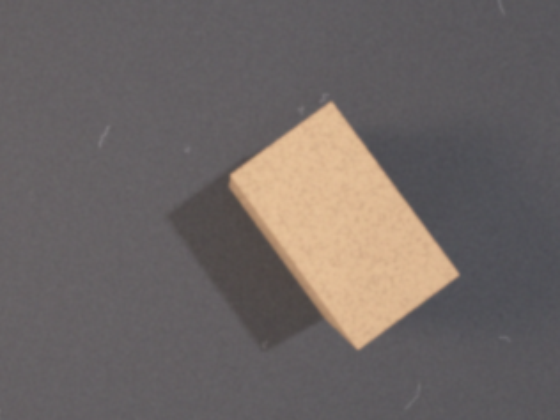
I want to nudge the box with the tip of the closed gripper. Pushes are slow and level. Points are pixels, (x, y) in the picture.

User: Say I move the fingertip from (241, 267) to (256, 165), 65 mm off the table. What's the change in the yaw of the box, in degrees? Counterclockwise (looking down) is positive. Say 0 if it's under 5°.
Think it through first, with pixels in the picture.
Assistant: In the picture, it goes mostly up.
The center of mass is at (327, 224). Projected to the push's height, it's at (338, 224).
The push's line passes left of the center of mass.
Pushing up, left of the center of mass, turns it clockwise.
Answer: -21
